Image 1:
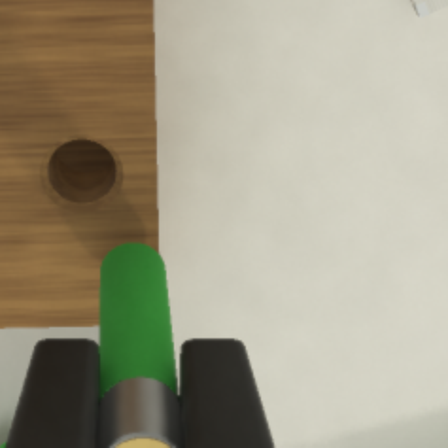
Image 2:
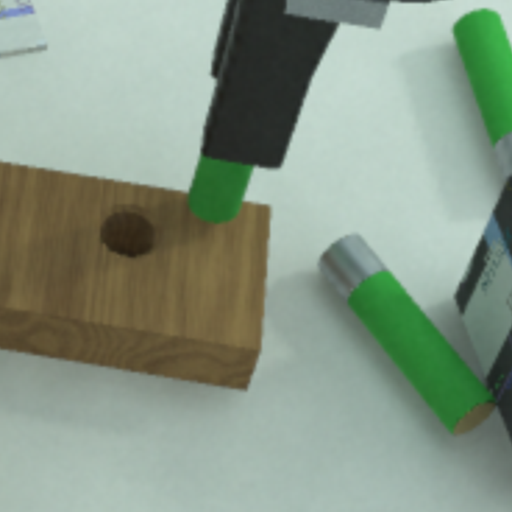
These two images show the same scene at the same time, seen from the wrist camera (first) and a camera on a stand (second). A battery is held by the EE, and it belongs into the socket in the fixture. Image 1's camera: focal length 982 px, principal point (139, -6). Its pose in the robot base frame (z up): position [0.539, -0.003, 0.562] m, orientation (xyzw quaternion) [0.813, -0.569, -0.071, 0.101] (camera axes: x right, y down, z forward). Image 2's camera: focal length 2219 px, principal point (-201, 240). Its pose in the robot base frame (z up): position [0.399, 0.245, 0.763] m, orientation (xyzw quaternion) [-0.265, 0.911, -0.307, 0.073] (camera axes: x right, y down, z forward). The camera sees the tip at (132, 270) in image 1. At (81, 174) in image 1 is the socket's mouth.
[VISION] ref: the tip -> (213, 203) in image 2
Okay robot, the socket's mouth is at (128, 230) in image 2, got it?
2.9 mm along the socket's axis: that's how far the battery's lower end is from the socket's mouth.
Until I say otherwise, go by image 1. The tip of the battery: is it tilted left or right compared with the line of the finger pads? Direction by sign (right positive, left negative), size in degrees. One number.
-1.8

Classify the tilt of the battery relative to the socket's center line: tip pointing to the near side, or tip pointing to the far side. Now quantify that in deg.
near side, 1.0°

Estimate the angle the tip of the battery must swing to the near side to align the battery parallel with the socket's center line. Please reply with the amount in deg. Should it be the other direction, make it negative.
-1.0

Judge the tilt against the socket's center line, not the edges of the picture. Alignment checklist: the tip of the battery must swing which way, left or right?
right

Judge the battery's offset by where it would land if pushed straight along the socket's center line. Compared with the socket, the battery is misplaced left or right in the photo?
Right

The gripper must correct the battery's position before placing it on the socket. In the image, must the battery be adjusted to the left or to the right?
To the left

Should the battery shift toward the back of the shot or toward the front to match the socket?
Toward the front

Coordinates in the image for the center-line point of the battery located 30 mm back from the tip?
(138, 393)

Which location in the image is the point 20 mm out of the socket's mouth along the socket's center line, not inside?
(73, 235)

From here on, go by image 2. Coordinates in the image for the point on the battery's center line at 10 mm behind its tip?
(223, 170)

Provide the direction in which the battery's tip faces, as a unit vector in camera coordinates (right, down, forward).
[-0.06, 0.62, 0.78]

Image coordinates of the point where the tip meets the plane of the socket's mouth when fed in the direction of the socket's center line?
(210, 212)

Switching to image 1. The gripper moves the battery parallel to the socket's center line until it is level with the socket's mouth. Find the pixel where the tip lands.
(132, 261)

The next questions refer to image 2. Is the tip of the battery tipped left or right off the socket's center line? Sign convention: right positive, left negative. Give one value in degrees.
-0.9
